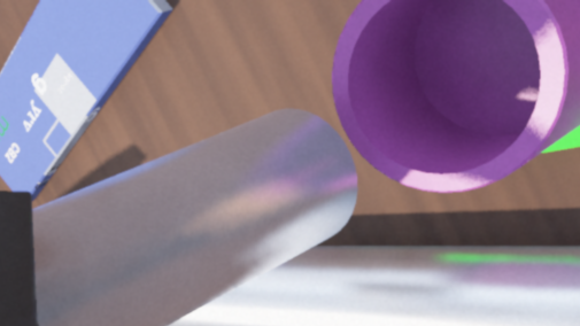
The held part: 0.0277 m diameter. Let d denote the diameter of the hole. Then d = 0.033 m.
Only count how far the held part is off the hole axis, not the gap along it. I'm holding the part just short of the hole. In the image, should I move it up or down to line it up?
up

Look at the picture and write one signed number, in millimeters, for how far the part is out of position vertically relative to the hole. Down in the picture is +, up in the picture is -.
+3.3 mm

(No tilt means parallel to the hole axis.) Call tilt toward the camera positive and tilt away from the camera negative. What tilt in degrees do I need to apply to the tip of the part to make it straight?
-2°

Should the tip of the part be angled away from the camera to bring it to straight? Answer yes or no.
yes

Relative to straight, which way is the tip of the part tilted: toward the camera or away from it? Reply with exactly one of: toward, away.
toward

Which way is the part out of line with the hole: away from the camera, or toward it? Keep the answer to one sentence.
It is out of line away from the camera.

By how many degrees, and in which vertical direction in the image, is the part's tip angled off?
2° down

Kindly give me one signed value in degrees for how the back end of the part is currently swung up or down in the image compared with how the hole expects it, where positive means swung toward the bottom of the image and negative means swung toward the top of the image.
-2°

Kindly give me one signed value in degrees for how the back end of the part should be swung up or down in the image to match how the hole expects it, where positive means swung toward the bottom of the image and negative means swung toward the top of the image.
+2°
